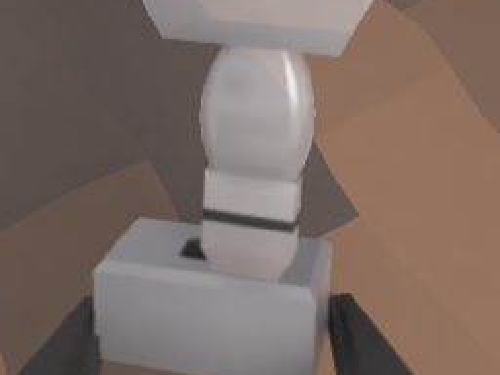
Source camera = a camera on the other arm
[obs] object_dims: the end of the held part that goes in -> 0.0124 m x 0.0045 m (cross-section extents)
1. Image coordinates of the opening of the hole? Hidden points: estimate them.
(228, 252)
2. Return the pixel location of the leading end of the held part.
(247, 271)
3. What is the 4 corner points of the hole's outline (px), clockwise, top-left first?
(190, 239), (276, 250), (269, 267), (180, 255)
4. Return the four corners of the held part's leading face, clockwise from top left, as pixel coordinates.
(219, 260), (281, 271), (276, 282), (213, 271)
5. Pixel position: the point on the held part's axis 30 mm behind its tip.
(260, 59)
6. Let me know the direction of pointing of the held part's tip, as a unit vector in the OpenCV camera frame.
[-0.05, 0.97, 0.23]
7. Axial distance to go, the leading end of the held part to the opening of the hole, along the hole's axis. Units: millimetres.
2.3 mm
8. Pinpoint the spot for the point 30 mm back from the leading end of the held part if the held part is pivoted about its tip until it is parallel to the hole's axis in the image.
(251, 60)
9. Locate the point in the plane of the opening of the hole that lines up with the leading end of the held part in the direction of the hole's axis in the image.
(247, 286)
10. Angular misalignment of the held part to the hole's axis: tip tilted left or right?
left
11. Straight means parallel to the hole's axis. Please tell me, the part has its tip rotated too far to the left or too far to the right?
Too far to the left.
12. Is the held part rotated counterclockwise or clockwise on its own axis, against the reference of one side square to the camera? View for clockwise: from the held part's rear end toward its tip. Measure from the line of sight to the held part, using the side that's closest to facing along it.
clockwise
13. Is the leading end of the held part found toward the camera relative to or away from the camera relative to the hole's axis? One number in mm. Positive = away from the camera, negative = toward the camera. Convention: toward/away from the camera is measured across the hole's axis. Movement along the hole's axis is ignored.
-9.7
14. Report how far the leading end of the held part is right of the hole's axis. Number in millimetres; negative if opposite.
2.8
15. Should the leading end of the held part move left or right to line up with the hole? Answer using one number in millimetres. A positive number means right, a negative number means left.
-2.8
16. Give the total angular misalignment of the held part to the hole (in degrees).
2.3°
